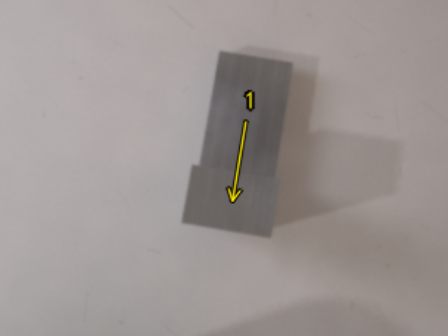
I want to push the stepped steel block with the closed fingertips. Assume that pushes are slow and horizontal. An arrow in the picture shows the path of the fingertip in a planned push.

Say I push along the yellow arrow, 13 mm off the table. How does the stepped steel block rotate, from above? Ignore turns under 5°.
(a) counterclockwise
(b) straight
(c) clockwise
b
